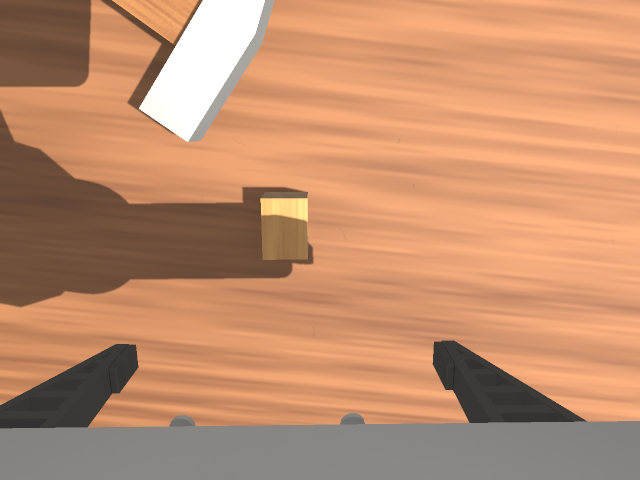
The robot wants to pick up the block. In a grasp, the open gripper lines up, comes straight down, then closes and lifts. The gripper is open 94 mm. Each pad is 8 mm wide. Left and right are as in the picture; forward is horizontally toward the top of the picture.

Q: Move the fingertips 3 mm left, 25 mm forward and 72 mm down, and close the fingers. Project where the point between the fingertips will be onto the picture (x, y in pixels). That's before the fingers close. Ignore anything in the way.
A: [288, 228]

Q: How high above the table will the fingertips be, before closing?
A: 14 mm

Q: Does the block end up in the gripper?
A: Yes

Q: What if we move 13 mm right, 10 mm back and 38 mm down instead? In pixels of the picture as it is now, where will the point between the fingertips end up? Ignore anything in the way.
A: [324, 331]

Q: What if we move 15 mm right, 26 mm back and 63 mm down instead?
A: [326, 340]

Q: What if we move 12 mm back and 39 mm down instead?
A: [292, 335]

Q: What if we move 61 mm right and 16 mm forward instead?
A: [481, 305]

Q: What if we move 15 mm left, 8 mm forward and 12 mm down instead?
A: [242, 315]

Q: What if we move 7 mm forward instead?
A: [285, 334]

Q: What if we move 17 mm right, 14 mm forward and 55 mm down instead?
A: [332, 263]
